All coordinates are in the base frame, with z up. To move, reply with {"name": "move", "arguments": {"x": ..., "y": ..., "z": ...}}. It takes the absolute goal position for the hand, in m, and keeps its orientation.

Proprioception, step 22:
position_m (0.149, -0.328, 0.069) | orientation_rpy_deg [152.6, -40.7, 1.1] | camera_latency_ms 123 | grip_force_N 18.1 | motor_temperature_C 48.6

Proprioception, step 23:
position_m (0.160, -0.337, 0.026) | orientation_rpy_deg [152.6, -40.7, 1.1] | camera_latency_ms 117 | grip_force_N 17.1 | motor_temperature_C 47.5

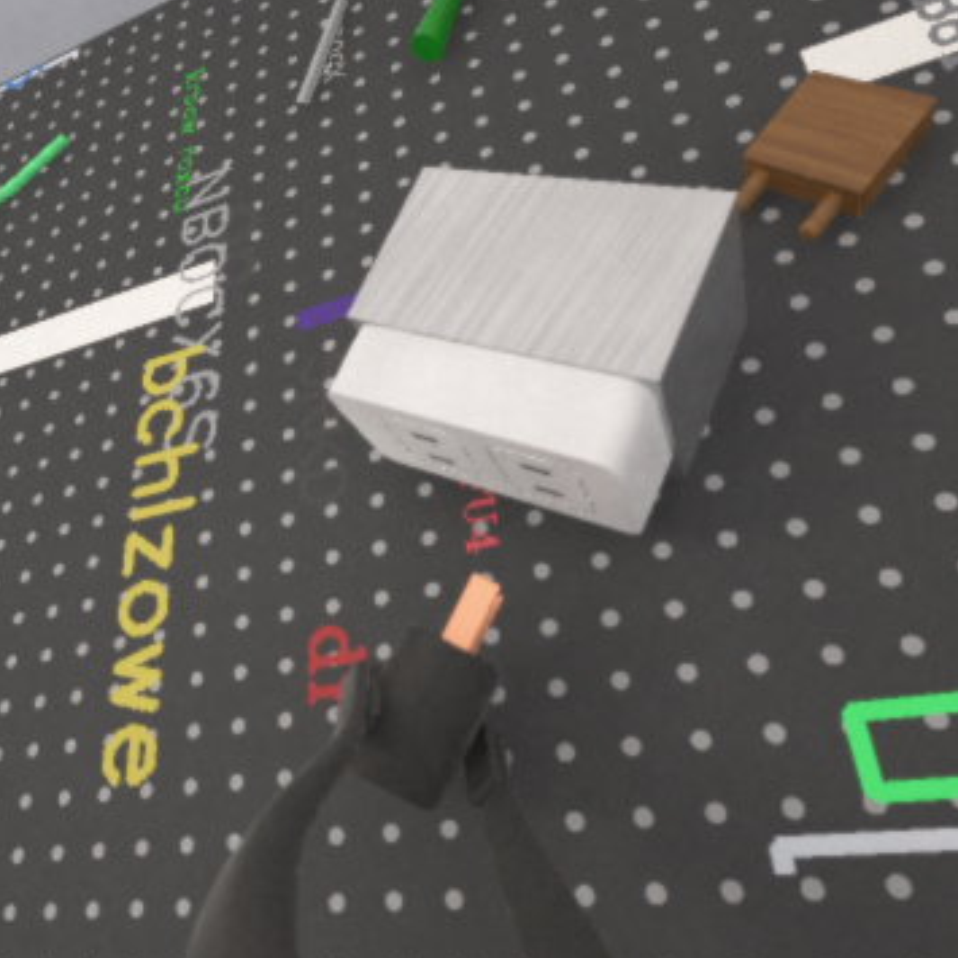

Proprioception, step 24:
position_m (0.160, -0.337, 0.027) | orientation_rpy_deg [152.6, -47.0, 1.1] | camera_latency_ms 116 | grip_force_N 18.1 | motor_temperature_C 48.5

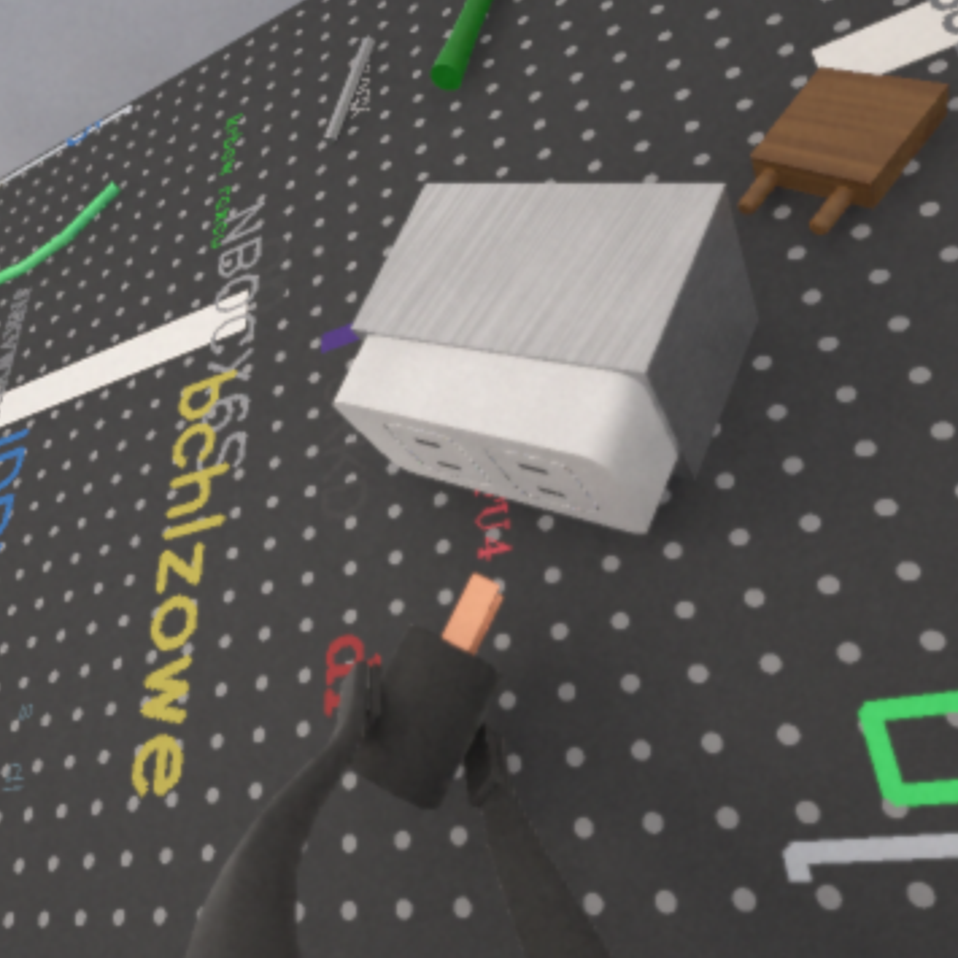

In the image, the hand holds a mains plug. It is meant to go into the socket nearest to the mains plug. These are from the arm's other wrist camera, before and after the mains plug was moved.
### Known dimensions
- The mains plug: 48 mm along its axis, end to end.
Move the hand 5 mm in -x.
{"name": "move", "arguments": {"x": 0.155, "y": -0.337, "z": 0.027}}
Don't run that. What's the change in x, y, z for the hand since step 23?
(0.000, 0.000, 0.001)
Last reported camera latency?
116 ms
